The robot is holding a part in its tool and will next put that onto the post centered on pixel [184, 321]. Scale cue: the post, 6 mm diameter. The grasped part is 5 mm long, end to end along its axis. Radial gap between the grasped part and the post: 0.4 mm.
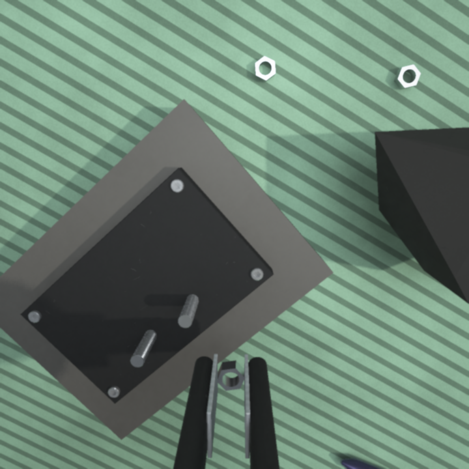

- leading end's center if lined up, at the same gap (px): (182,329)
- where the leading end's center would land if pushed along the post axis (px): (231,361)
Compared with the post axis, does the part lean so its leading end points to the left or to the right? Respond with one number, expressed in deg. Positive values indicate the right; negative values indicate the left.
-1
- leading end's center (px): (231,370)
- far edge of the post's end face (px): (183,328)
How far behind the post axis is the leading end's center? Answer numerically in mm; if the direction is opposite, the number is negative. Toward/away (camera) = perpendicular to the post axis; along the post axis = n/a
13.9
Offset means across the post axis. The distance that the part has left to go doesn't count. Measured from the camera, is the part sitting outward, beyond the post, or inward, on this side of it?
Outward
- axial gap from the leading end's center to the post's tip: 6.6 mm
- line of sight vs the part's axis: 39°
